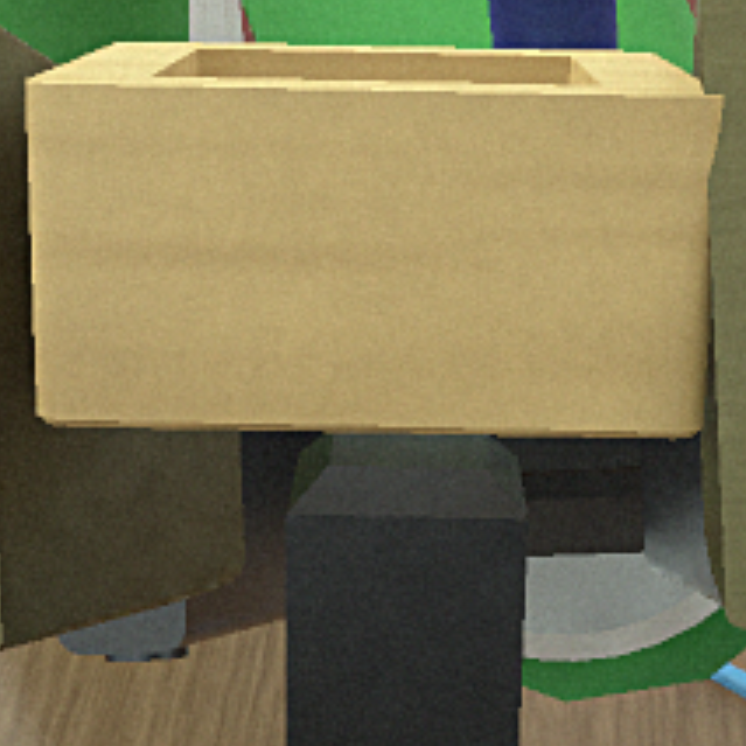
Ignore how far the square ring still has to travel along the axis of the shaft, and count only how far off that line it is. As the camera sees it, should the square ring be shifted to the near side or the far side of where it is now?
the far side
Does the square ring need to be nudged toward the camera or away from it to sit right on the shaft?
Away from it
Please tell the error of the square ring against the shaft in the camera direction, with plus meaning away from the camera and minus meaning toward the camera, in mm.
-2.0 mm
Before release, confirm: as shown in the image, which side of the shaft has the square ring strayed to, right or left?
Left
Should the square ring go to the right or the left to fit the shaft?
It should go to the right.
